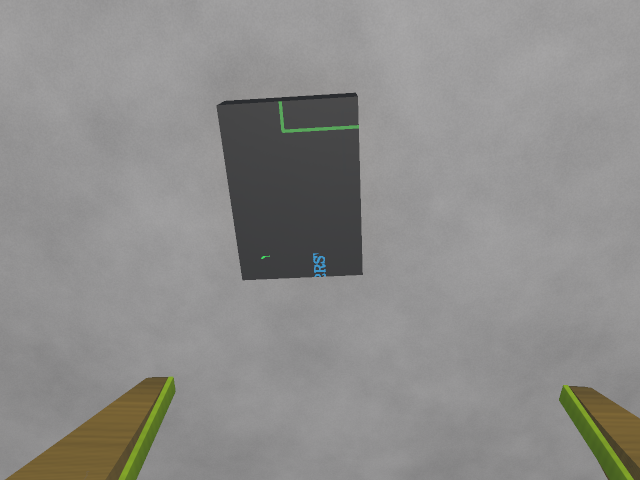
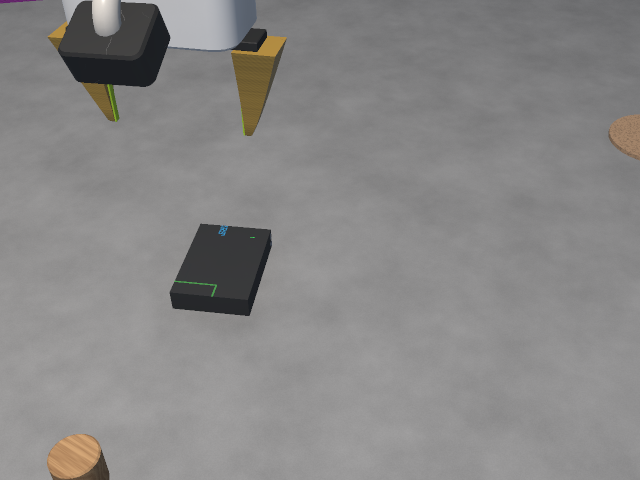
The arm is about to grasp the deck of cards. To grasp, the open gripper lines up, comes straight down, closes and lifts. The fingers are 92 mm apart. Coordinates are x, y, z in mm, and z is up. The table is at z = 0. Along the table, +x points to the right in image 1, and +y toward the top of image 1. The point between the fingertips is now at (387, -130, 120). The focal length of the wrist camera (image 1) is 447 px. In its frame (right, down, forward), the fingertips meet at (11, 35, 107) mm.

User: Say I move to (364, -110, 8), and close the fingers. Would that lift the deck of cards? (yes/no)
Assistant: yes

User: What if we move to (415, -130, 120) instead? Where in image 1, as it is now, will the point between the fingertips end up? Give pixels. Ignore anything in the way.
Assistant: (486, 389)

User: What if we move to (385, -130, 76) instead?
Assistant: (352, 293)

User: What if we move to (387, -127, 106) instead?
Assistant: (362, 343)

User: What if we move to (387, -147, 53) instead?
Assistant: (351, 301)
